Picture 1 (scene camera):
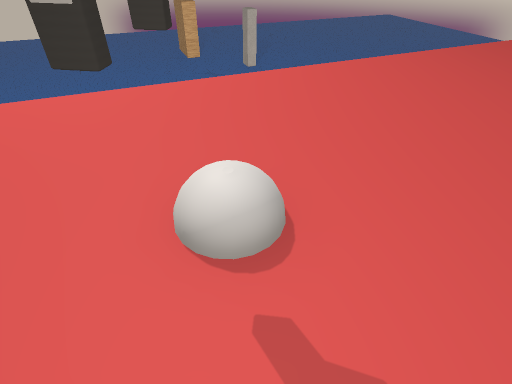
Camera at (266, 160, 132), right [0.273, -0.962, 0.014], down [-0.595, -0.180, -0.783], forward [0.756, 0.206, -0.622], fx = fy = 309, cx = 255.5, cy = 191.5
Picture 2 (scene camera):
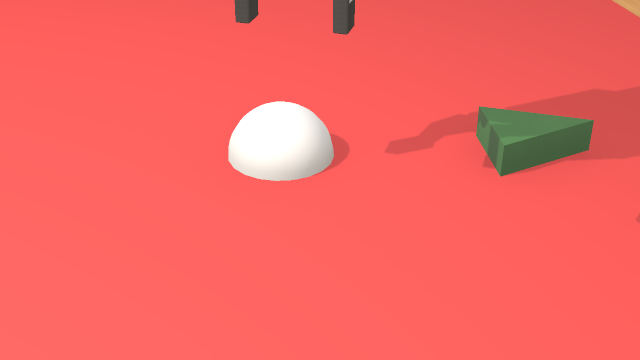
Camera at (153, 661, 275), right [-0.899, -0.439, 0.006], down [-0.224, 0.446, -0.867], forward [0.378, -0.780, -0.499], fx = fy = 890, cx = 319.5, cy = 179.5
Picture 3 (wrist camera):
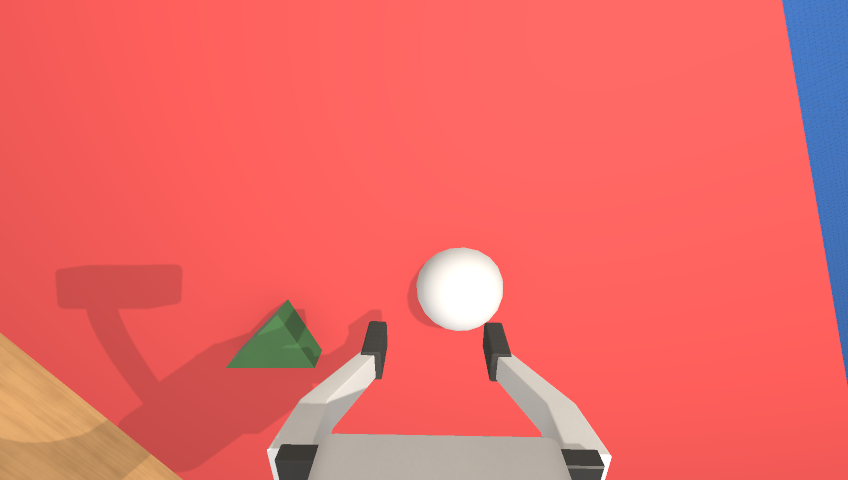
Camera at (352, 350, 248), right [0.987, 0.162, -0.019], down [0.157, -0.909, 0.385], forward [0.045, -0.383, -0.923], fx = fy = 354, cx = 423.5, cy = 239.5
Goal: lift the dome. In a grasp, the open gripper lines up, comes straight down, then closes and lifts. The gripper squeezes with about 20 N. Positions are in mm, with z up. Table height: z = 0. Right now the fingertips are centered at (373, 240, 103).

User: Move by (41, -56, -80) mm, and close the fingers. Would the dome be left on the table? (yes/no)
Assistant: yes
